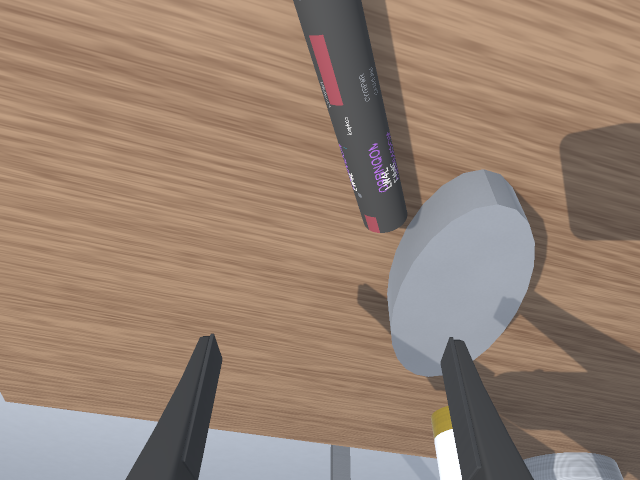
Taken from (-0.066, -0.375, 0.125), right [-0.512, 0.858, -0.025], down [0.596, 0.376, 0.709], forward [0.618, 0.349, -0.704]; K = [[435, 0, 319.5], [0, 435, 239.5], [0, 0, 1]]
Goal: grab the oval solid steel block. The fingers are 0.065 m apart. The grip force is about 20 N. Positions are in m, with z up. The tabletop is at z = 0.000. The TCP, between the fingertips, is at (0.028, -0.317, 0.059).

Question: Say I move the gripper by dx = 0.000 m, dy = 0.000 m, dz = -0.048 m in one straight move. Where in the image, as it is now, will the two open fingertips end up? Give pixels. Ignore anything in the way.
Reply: (243, 231) and (421, 233)

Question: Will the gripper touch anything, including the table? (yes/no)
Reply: yes
